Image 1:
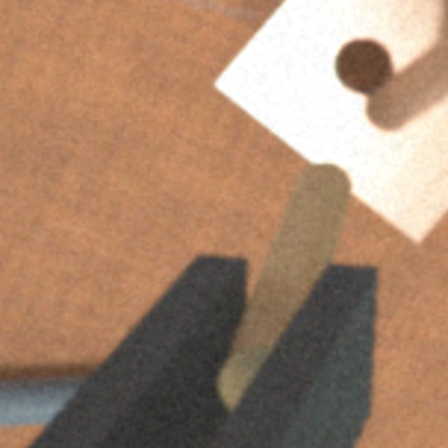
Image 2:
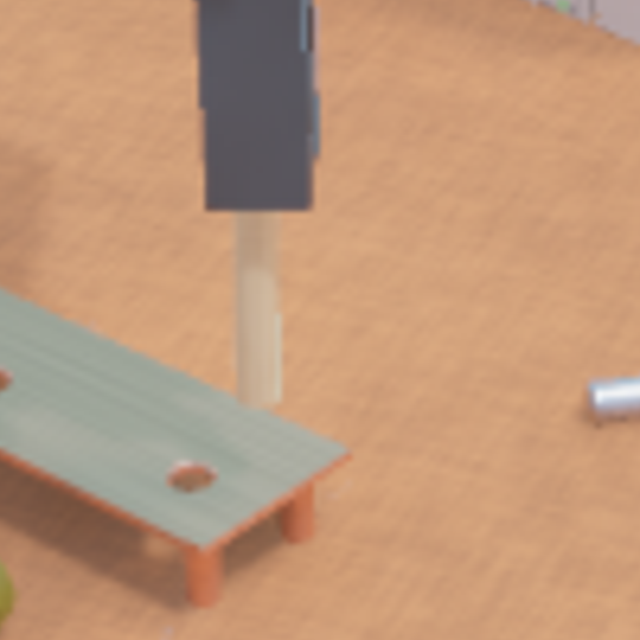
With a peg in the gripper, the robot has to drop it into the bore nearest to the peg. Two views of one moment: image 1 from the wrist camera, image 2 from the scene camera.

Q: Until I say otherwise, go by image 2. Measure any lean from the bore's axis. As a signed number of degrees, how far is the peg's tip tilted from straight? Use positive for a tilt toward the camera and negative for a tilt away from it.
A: +5°
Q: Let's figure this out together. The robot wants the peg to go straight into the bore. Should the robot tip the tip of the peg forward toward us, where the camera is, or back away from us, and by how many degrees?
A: Back away from us, 5 degrees.
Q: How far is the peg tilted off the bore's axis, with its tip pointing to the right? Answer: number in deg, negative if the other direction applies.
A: -1
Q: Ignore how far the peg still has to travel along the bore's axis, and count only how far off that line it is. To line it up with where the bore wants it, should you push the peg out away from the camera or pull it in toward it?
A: Push out
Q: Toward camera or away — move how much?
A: 2 mm away from the camera.
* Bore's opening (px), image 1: (363, 66)
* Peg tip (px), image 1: (324, 186)
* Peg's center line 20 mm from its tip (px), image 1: (299, 262)
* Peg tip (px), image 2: (258, 397)
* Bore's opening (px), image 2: (191, 476)
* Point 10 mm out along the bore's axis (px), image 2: (187, 415)
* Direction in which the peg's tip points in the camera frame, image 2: [0.04, 0.87, 0.50]
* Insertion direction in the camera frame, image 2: [0.06, 0.82, 0.57]
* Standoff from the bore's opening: 14 mm
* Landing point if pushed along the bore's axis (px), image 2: (261, 482)
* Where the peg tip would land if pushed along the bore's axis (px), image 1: (349, 145)
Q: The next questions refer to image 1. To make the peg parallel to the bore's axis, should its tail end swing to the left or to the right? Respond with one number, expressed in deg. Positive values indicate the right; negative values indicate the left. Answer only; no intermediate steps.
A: -5
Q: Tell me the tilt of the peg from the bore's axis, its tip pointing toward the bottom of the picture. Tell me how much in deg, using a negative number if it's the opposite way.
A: -1
